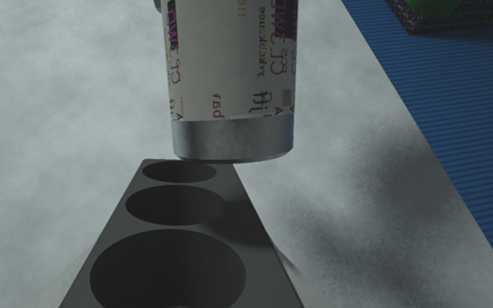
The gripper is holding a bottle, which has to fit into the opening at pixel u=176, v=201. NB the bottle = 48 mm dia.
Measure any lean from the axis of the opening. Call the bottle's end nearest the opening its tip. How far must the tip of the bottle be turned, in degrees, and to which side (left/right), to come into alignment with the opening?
5.7 degrees, left
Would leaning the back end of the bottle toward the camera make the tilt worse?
No
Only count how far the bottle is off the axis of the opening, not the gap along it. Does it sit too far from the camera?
No.
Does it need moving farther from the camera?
Yes.
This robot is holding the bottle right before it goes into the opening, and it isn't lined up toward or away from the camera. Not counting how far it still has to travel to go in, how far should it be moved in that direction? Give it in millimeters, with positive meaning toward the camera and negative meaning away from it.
-18 mm
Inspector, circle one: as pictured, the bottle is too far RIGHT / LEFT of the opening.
Right
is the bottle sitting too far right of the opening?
yes
